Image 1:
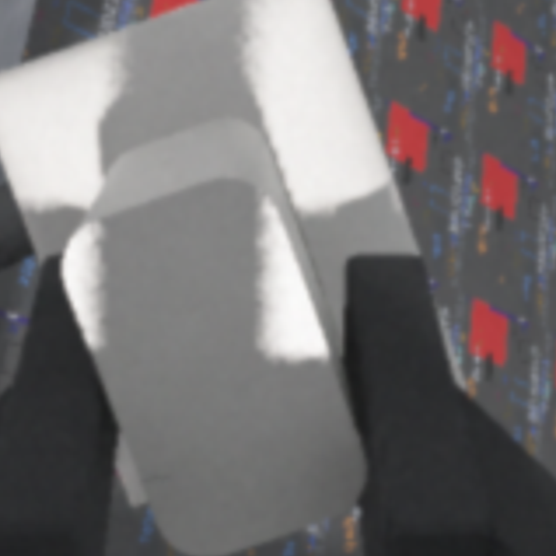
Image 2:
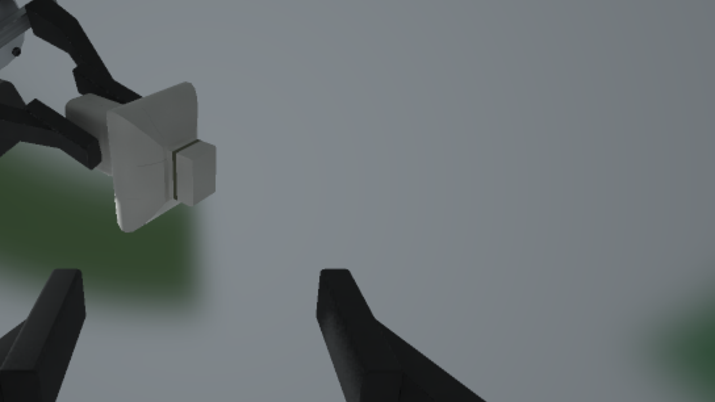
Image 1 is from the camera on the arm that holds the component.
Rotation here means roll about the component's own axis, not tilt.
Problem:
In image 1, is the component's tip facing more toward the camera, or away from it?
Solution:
Away
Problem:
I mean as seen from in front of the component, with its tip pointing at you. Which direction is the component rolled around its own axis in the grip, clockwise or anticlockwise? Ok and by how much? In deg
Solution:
Clockwise, 20°
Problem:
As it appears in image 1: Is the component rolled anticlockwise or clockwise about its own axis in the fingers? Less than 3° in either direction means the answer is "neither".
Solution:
Anticlockwise
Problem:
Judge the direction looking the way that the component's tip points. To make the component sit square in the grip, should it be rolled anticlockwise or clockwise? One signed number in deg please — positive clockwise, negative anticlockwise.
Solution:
20
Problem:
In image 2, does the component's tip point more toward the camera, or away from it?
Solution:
Toward
